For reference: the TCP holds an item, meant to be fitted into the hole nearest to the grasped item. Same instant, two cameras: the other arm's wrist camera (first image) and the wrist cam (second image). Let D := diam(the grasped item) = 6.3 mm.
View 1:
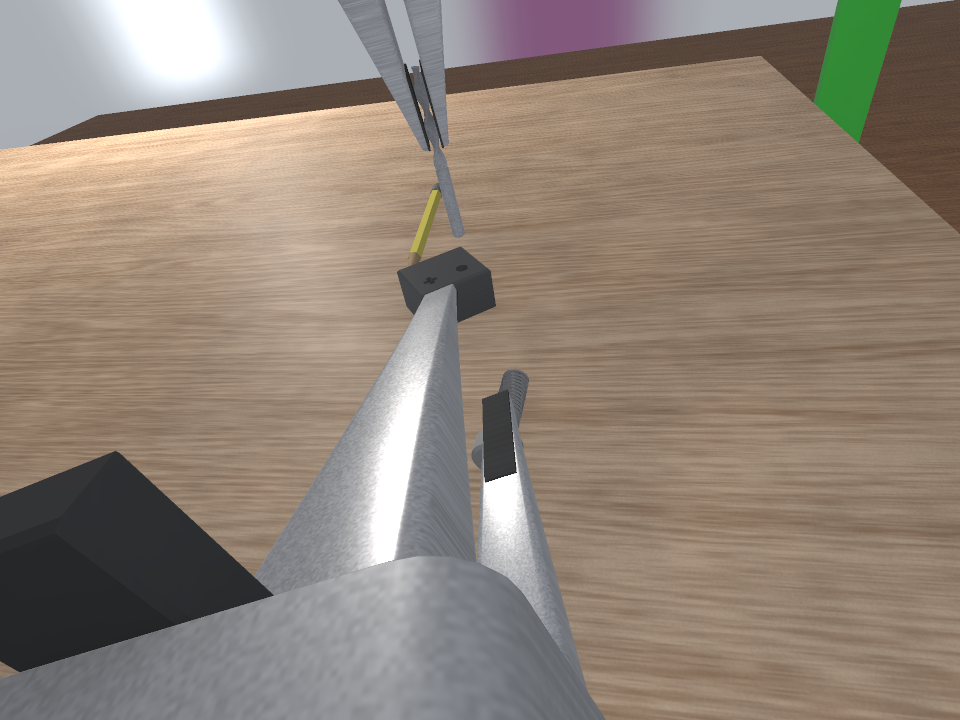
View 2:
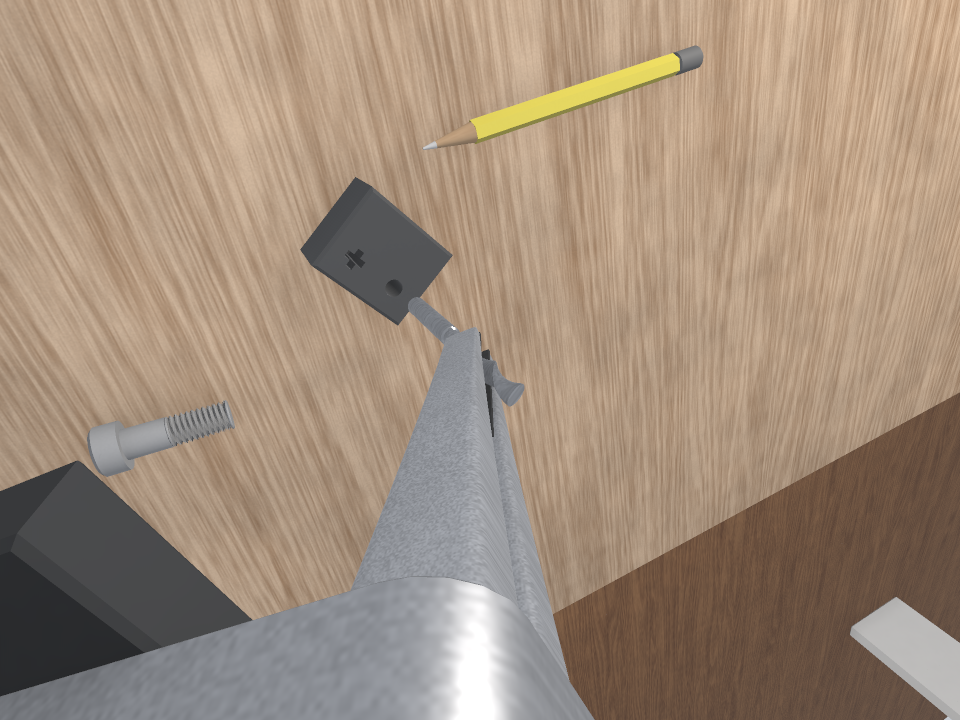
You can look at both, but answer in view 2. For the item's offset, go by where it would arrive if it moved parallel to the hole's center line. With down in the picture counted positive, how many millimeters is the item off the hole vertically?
1.0 mm
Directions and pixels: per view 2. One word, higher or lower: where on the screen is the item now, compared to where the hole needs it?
lower
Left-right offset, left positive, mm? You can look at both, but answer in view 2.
-2.3 mm
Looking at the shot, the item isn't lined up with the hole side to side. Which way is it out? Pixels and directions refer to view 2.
Right
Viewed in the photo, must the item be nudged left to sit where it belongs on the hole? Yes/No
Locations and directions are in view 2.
Yes
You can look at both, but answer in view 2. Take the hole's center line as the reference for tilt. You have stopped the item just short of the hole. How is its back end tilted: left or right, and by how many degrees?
Left, 2°
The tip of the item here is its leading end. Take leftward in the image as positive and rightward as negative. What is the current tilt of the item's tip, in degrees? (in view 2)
-2°
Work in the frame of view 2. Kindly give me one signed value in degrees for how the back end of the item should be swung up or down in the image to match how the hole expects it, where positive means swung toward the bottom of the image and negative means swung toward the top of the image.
+3°
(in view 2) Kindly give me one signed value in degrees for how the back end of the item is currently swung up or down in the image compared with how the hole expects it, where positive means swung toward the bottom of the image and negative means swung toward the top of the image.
-3°
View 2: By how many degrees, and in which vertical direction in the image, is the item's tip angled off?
3° down
